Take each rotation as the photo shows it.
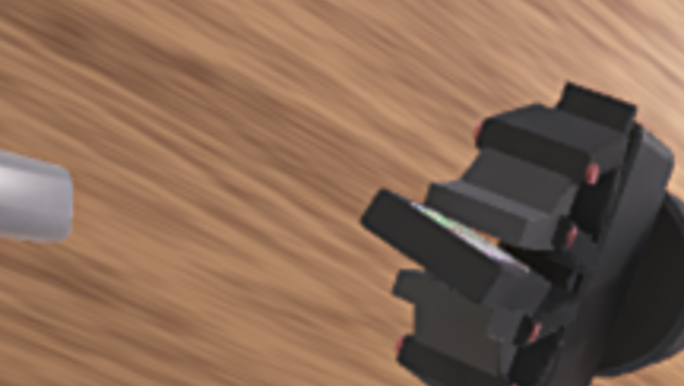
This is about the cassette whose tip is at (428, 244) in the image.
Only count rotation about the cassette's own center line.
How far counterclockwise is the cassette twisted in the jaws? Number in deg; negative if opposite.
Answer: -12
